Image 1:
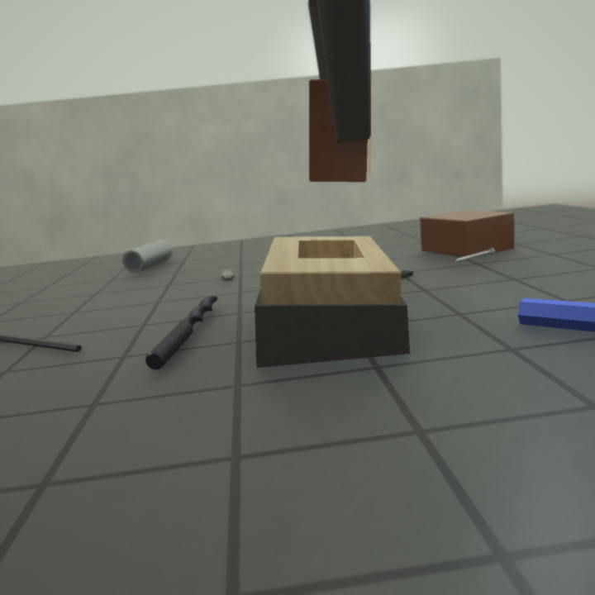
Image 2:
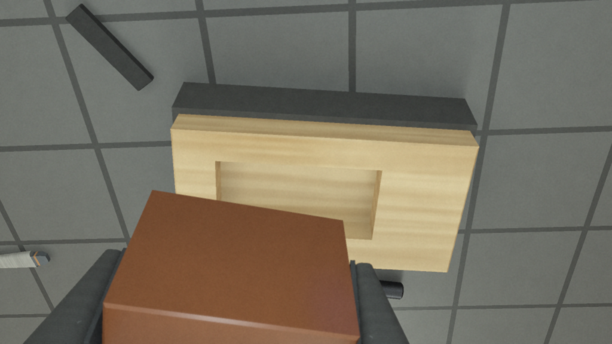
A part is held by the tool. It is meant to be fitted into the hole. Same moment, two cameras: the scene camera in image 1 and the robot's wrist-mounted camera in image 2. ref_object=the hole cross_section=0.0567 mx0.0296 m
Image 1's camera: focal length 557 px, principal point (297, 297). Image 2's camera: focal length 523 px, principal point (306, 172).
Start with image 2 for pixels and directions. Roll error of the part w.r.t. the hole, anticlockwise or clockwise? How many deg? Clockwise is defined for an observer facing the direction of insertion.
Clockwise, 9°
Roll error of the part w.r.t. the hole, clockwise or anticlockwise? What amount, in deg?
Clockwise, 9°
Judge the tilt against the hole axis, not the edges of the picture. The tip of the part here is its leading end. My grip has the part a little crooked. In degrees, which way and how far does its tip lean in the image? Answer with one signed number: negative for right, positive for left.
2°
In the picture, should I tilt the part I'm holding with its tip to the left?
No
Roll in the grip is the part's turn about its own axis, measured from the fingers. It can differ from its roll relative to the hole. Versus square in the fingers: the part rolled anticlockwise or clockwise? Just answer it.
Clockwise
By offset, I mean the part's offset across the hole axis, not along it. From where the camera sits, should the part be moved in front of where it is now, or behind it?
behind
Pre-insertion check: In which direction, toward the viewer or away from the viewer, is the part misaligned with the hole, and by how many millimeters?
Toward the viewer, 6 mm
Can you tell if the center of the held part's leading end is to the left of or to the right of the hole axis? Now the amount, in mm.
Left, 16 mm
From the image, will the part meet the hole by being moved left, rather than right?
No
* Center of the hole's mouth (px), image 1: (328, 248)
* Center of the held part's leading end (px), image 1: (342, 177)
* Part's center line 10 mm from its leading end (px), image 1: (342, 157)
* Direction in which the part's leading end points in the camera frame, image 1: [0.00, 0.96, 0.28]
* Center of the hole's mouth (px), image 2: (296, 202)
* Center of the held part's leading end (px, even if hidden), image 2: (243, 241)
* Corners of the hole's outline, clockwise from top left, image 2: (215, 160), (382, 170), (371, 240), (217, 231)
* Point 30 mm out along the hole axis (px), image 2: (293, 257)
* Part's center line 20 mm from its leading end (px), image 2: (236, 288)
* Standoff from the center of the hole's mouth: 33 mm
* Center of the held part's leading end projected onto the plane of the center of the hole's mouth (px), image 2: (254, 181)
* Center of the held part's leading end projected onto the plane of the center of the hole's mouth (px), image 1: (341, 243)
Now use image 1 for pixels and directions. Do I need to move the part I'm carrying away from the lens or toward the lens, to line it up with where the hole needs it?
I need to move it toward the lens.
